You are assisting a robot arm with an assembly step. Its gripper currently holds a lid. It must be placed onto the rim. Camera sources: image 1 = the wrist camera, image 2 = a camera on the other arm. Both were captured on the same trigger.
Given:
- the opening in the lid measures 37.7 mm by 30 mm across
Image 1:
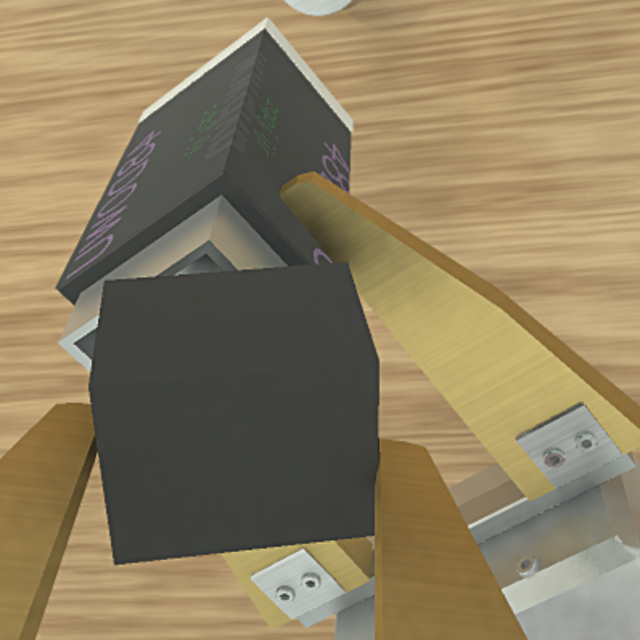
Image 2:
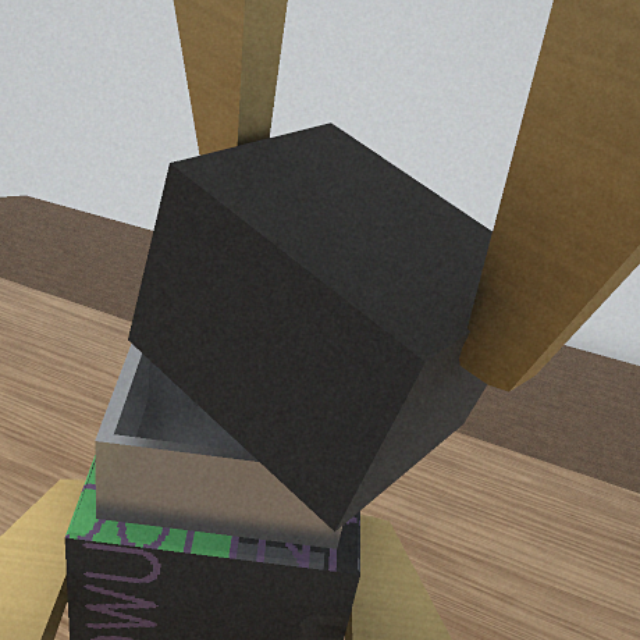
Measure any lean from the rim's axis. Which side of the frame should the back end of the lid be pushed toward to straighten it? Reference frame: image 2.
Left
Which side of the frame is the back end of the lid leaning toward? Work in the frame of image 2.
Right
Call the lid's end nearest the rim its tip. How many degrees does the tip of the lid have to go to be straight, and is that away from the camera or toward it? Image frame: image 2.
3°, toward the camera
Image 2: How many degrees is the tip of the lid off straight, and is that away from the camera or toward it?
3°, away from the camera
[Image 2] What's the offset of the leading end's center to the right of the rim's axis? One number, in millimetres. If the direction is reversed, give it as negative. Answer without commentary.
10
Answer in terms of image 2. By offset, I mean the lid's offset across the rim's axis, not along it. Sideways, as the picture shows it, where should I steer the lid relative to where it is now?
Further left
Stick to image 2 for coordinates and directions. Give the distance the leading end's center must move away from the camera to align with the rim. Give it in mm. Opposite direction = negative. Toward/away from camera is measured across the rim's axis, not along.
3
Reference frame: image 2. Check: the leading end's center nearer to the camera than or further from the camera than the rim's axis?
nearer
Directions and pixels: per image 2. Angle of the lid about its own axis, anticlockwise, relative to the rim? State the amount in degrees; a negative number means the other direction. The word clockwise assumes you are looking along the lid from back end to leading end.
-37
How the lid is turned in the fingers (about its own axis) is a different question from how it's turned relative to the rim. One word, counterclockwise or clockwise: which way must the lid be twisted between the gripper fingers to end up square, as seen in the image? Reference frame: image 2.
clockwise
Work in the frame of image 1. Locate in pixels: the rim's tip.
[186, 346]
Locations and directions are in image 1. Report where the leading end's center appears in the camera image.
[233, 352]
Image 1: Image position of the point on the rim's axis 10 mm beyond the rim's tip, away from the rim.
[176, 381]
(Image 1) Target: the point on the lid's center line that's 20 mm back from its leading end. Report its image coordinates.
[239, 422]
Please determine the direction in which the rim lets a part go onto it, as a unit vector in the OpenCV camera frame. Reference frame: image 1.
[0.03, -0.49, 0.87]
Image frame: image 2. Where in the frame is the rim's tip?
[237, 391]
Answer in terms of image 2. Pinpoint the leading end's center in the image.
[300, 384]
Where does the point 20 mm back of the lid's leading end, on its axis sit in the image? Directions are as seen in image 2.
[343, 282]
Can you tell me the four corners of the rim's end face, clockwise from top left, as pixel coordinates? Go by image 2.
[139, 322], [354, 350], [354, 474], [94, 440]
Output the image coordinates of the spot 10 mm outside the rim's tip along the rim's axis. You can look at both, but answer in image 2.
[242, 340]
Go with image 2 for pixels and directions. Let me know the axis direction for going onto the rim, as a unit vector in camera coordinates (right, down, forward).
[-0.13, 0.82, 0.56]
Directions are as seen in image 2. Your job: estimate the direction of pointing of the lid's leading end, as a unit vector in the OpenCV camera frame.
[-0.30, 0.76, 0.58]
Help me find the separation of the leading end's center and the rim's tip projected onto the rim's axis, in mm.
6
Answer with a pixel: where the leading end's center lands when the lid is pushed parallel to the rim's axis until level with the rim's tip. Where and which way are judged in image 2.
[296, 413]
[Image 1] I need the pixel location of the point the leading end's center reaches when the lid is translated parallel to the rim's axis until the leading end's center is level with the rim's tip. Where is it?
[237, 333]
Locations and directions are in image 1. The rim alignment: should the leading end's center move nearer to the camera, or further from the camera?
further
